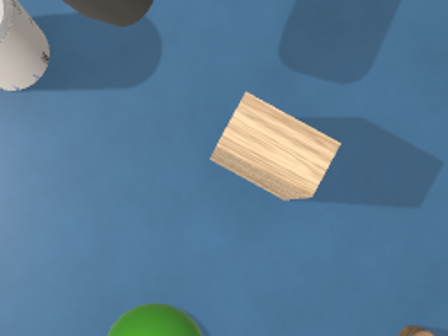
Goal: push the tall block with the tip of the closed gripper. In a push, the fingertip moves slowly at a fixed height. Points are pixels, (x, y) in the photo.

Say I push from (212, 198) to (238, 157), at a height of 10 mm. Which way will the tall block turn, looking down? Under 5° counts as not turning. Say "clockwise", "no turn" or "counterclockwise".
clockwise
